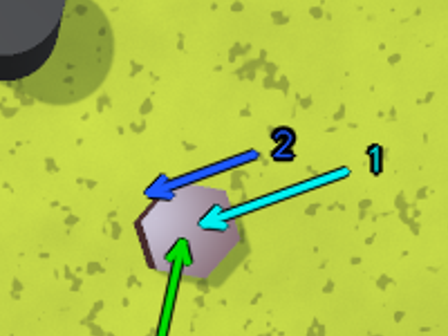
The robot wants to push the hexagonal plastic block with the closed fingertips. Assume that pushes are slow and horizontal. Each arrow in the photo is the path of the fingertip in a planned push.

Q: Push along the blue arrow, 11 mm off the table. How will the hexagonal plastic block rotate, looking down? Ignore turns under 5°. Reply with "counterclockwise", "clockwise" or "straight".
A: counterclockwise
